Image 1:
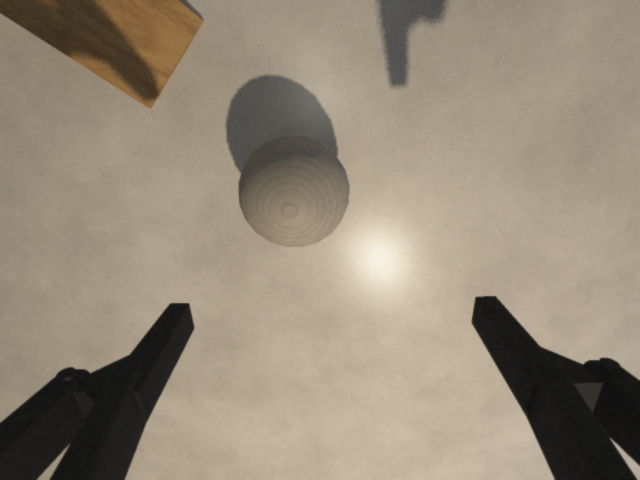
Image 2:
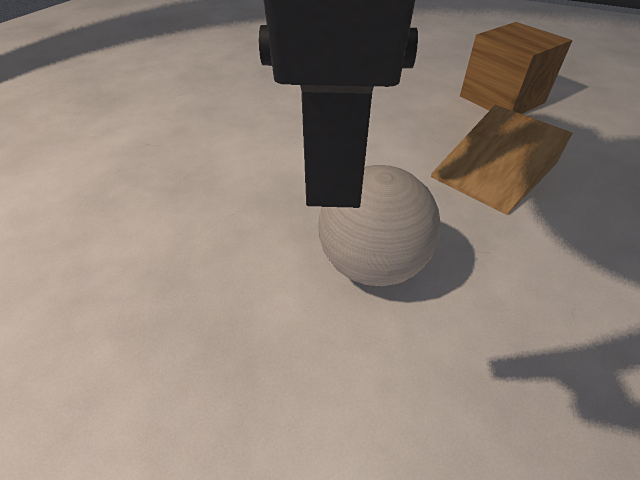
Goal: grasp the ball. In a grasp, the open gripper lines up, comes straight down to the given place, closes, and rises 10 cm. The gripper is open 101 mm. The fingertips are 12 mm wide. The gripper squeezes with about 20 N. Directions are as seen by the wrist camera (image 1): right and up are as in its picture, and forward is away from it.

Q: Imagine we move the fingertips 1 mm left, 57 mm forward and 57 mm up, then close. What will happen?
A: It's held firmly, and lifts cleanly.

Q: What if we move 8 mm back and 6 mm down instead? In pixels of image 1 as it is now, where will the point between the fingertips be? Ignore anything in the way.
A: (332, 336)

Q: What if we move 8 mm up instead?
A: (331, 290)

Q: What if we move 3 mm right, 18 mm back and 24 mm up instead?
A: (343, 246)
